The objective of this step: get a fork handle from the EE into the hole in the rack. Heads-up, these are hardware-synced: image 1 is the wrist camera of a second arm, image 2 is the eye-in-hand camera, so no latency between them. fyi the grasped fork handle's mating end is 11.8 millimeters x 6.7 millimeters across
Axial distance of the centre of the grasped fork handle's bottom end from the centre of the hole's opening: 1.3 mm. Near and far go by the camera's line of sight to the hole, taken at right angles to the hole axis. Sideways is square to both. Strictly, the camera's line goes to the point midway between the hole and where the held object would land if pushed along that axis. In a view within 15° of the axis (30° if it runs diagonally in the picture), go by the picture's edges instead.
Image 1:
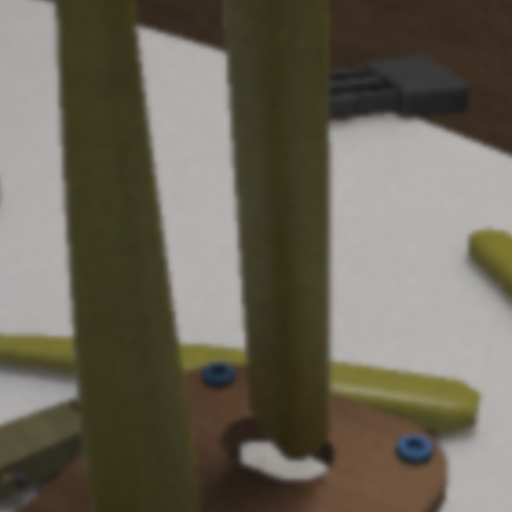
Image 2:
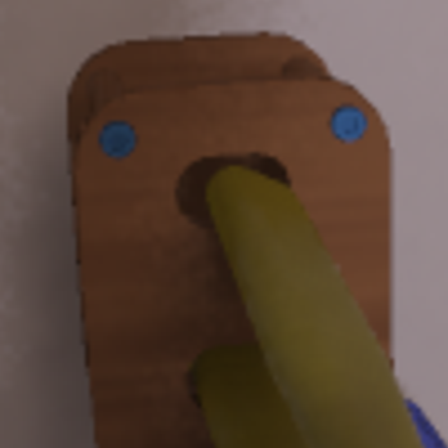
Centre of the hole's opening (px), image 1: (277, 446)
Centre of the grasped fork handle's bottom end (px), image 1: (290, 441)
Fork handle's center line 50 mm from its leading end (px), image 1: (275, 26)
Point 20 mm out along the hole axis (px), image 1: (277, 300)
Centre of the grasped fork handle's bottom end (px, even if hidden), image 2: (248, 191)
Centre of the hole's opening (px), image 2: (233, 191)
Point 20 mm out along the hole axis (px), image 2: (257, 236)
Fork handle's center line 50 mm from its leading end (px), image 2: (328, 364)
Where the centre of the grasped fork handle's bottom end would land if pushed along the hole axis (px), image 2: (247, 188)
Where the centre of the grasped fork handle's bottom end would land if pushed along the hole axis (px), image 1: (290, 450)
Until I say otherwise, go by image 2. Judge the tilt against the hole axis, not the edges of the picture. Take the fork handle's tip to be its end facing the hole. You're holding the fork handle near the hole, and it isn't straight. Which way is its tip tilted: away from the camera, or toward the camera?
toward
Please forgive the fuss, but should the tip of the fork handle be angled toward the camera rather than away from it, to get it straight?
No
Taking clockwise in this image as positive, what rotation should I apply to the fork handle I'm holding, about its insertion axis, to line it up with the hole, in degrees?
-28°
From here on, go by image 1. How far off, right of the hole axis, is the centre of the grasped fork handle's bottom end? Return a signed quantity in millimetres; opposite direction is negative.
1.5
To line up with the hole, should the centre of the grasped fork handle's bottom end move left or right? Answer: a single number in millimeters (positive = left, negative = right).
1.5
